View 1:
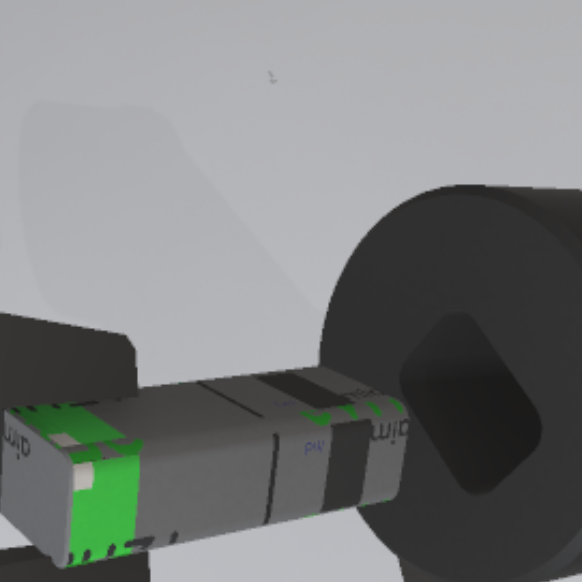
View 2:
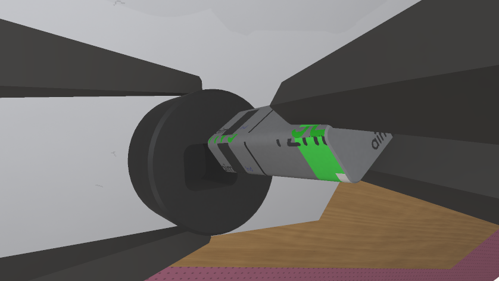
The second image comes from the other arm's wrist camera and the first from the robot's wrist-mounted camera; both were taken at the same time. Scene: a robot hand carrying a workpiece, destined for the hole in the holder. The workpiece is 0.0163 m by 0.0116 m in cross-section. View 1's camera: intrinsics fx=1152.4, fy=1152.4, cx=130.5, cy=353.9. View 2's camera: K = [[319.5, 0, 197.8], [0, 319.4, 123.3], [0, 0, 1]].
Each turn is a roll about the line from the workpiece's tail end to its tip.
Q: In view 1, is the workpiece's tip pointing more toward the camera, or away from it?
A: Away
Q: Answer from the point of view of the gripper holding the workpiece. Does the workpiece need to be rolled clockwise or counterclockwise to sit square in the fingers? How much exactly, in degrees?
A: Counterclockwise, 19 deg
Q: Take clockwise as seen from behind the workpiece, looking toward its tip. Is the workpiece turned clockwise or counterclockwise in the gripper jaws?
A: Clockwise
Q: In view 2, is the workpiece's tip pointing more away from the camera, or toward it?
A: Away
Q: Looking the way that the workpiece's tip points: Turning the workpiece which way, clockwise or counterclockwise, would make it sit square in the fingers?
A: Counterclockwise
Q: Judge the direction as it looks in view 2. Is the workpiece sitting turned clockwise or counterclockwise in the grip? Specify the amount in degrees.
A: Clockwise, 19 deg
